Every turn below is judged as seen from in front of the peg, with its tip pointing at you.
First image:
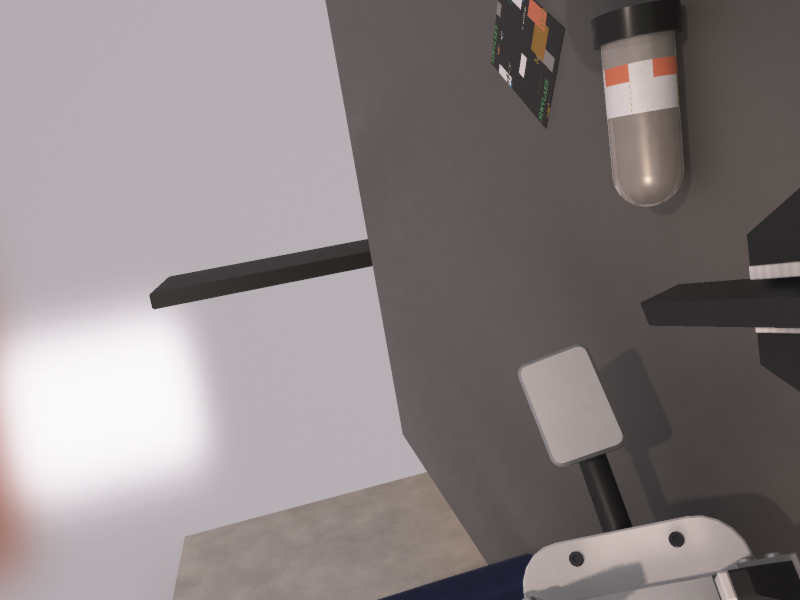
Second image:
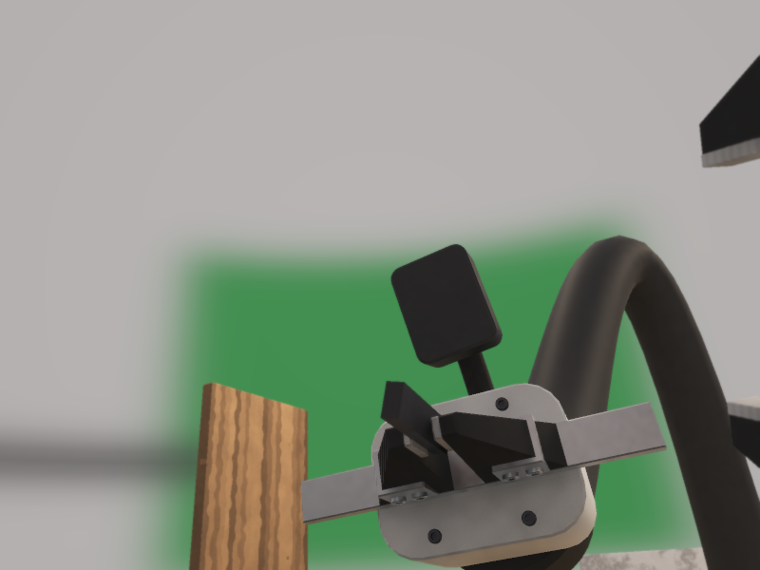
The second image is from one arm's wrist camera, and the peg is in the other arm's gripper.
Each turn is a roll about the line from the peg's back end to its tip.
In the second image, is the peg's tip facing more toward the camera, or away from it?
toward

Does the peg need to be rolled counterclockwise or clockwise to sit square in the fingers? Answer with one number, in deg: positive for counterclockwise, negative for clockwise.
18
